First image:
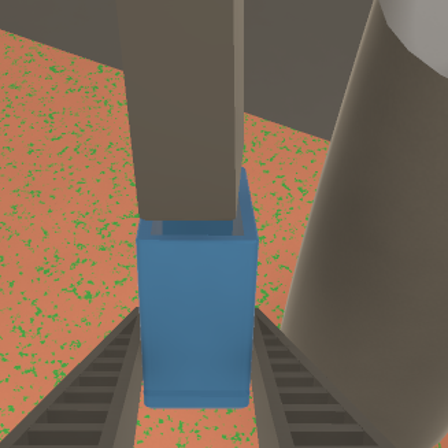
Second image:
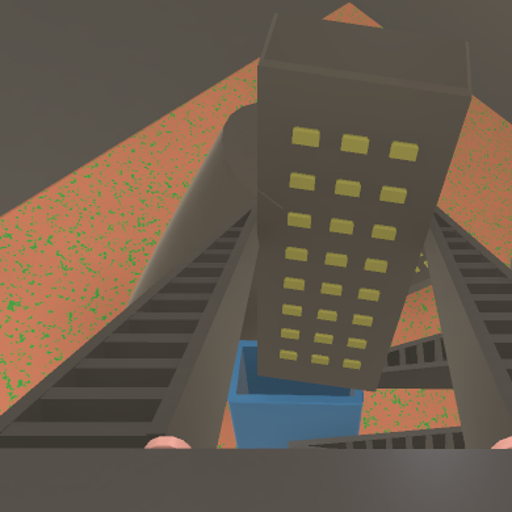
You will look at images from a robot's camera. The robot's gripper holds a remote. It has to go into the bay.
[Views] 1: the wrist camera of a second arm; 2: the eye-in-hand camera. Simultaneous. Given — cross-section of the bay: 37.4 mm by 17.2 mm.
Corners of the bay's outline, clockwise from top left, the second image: [242, 346], [354, 349], [355, 396], [236, 394]
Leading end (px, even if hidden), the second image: [319, 360]
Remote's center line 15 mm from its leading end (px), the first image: [194, 100]
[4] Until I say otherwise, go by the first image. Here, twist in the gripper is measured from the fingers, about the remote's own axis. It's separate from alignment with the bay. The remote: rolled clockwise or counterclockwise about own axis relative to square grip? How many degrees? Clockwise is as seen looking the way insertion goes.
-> 6° clockwise
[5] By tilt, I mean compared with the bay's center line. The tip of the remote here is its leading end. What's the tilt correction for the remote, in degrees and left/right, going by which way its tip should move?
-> 3° left
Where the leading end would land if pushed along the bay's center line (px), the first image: [197, 211]
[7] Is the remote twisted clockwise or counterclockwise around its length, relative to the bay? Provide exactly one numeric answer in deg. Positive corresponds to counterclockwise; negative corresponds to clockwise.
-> -6
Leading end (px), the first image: [197, 179]
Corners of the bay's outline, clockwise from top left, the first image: [160, 168], [234, 169], [244, 235], [150, 234]
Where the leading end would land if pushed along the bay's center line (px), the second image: [319, 371]
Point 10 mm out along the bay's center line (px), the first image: [197, 150]
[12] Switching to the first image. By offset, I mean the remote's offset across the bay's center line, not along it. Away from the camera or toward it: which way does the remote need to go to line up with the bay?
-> away
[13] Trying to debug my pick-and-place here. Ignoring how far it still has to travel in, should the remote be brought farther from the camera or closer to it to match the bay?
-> Farther
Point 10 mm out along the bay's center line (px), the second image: [296, 354]
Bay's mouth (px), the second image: [297, 370]
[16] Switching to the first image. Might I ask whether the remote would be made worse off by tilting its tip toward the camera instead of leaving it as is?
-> No
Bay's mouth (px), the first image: [197, 198]
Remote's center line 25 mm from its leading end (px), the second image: [326, 319]
